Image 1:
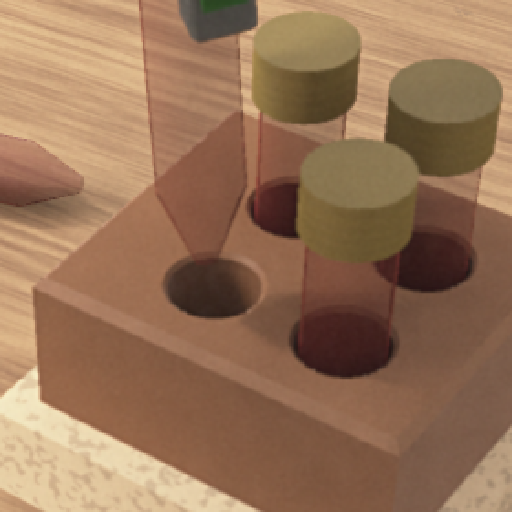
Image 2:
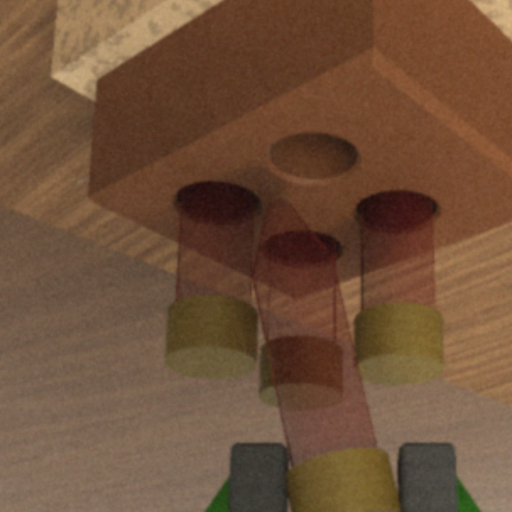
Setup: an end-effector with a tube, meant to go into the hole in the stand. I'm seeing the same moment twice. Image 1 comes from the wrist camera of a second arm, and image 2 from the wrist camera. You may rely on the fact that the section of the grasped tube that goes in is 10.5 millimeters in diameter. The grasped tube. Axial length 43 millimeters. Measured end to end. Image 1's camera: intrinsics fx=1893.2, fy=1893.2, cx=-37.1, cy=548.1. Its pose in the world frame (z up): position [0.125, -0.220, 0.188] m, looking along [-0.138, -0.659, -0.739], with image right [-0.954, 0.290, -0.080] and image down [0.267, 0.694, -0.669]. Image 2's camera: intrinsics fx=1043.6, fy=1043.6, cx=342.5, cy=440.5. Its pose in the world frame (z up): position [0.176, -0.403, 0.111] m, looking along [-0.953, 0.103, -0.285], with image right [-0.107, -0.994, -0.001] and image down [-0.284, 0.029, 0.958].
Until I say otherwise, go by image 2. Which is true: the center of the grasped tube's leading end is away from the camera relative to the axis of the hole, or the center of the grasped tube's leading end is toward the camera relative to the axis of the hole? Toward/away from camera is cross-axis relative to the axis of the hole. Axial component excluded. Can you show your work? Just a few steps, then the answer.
Image 2: leading end at (278, 203), hole at (313, 160)
Image 1: leading end at (206, 260), hole at (214, 284)
Let g be the gap along the axis, d the offset away from image 2's camera, and s the offset to the right in image 2
s ≈ -4.5 mm
In image 2 it looks 5.5 mm out along the axis: 0.85 g + 0.52 d + 0.01 s = 5.5
In image 1 it looks -1.0 mm across the axis (right is positive): 0.97 d - 0.24 s = -1.0
Solving: g = 7.8 mm, d = -2.1 mm
=> toward

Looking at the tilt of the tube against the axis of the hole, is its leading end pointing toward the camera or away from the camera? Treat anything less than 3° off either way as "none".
none

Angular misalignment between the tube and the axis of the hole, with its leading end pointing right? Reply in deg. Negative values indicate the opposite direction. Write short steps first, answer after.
Leading end at (278, 203)
30 mm back along its center line: (326, 420)
If it were straight, that would be at (273, 427)
The difference has a component of 52.8 px right
At about 8.39 px/mm, that's 52.8 / 8.39 = 6.3 mm
Its back end leans asin(6.3 / 30) = 12° that way, so its leading end points left
=> -12

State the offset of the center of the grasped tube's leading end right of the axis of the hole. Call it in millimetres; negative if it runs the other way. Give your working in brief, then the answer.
Leading end at (278, 203), hole at (313, 160)
Gap along the axis ≈ 7.8 mm
Pushed straight in, it lands at (279, 150)
Its miss has a component of 34.4 px left
Scale that way ≈ 7.64 px/mm
Offset = 34.4 / 7.64 = 4.5 mm
=> -4.5
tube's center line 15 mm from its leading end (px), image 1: (197, 142)
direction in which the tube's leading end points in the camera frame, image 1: [0.14, 0.80, 0.58]
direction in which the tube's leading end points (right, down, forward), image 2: [-0.21, -0.93, 0.30]
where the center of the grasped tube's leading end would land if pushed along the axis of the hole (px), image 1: (205, 310)

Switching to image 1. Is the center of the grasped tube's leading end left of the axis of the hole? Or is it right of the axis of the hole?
left

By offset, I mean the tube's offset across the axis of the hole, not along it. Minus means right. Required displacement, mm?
-1.0 mm
